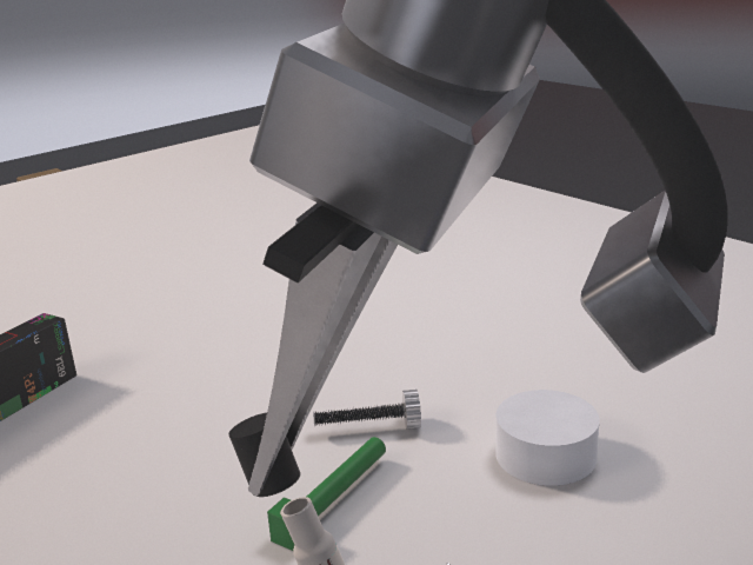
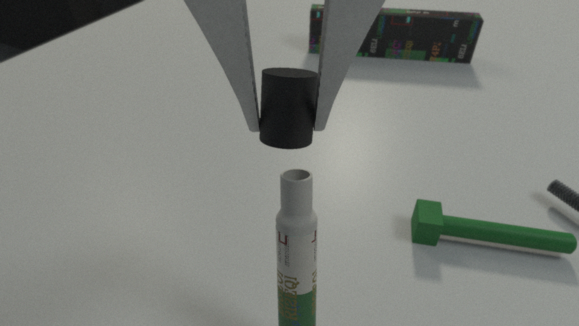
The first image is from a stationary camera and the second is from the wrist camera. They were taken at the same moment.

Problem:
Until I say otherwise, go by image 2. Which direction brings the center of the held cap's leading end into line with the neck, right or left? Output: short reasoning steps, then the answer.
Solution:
Leading end at (285, 140), neck at (296, 174)
Gap along the axis ≈ 13.2 mm
Pushed straight on, it lands at (286, 174)
Its miss has a component of 10.1 px left
Scale that way ≈ 2.7 px/mm
Offset = 10.1 / 2.7 = 3.7 mm
Answer: Right
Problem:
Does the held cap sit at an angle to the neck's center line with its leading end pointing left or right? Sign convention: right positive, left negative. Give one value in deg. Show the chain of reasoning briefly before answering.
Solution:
Leading end at (285, 140)
20 mm back along its center line: (289, 84)
If it were straight, that would be at (284, 84)
The difference has a component of 4.3 px right
At about 2.94 px/mm, that's 4.3 / 2.94 = 1.5 mm
Its tail end leans asin(1.5 / 20) = 4° that way, so its leading end points left
Answer: -4
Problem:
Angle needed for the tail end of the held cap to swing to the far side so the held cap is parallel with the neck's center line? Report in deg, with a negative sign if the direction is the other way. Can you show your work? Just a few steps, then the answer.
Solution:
If it were straight, the held cap would be seen about 71° from end-on
It's seen about 71° from end-on
Its tail end leans 71 - 71 = 0°
Answer: 0
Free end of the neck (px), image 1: (295, 506)
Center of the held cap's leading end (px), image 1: (276, 483)
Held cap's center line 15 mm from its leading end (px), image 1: (262, 447)
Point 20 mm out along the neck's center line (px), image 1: (275, 461)
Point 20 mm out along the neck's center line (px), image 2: (296, 122)
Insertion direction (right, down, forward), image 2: [0.01, 0.93, 0.38]
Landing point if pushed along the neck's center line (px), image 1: (290, 512)
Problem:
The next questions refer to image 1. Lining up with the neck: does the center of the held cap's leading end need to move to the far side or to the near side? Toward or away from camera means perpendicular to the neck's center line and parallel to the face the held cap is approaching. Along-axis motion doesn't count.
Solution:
Far side
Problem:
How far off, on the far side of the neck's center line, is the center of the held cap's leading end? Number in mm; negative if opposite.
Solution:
-2.5
